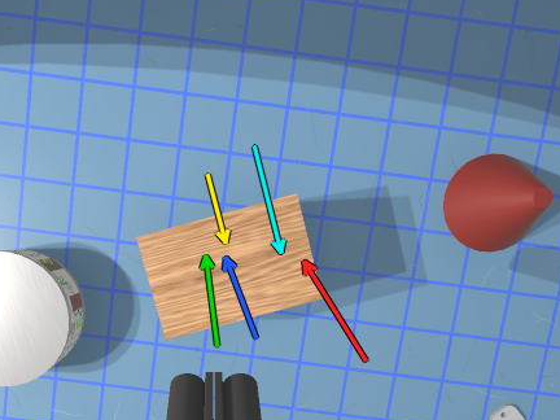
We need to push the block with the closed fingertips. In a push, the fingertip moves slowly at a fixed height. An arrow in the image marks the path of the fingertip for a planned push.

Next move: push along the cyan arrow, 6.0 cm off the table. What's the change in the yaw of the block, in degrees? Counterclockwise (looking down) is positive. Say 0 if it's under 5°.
-35
